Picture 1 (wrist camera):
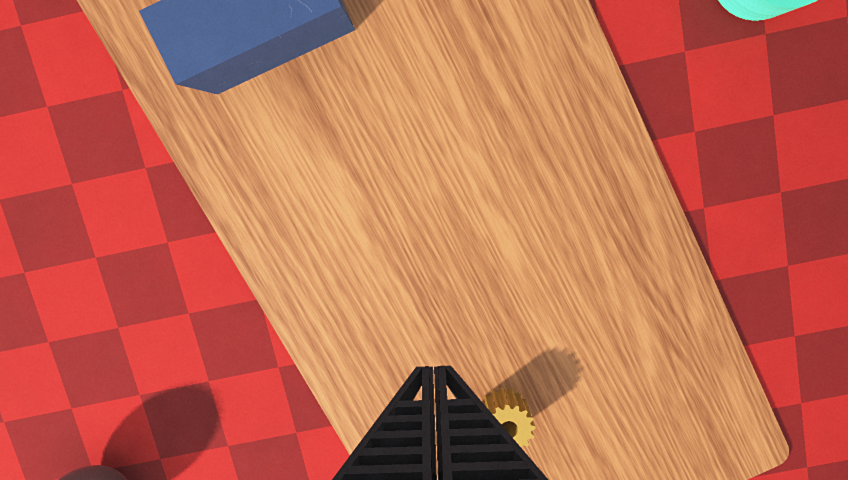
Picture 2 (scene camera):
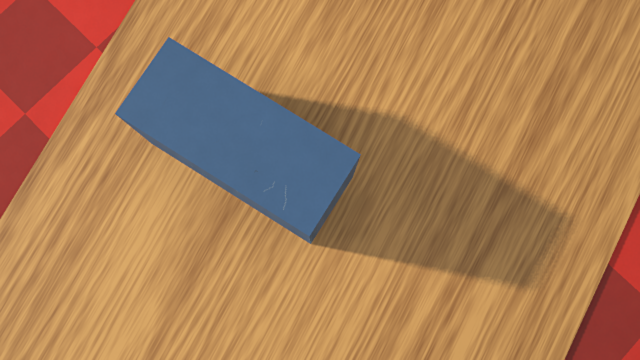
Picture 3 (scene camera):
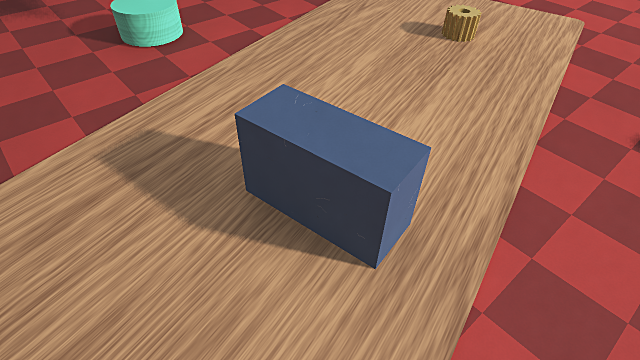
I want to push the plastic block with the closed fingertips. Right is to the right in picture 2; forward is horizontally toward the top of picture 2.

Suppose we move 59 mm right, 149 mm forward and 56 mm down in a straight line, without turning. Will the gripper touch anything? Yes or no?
No
